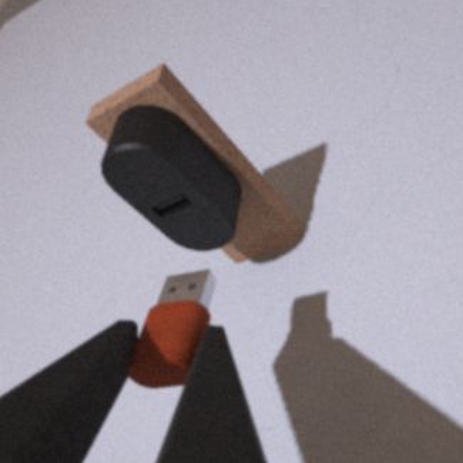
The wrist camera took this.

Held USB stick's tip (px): (191, 278)
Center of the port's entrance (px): (171, 206)
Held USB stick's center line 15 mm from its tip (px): (176, 323)
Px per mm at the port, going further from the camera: 2.4
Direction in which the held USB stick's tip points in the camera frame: [0.11, -0.73, 0.68]
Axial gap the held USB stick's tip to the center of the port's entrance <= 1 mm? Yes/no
No
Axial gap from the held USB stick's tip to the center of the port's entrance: 30 mm
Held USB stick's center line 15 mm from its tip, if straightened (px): (181, 329)
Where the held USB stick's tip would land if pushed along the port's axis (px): (209, 190)
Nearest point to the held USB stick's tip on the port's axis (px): (150, 292)
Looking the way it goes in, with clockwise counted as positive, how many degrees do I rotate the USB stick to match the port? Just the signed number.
-13
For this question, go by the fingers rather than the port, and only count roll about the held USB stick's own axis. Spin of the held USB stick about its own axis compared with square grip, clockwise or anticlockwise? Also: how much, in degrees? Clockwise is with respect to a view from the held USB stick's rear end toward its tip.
Anticlockwise, 22 degrees
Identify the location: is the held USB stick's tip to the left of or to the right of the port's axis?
Right
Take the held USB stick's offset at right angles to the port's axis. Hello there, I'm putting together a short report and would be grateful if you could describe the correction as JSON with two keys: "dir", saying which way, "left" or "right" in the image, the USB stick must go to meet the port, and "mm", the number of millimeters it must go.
{"dir": "left", "mm": 9}
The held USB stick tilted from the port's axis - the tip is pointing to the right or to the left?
Right
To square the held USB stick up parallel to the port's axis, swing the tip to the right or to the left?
Left
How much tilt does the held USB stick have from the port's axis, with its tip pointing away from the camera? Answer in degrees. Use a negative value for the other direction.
7
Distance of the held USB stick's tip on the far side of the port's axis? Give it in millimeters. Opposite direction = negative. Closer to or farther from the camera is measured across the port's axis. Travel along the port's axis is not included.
-10
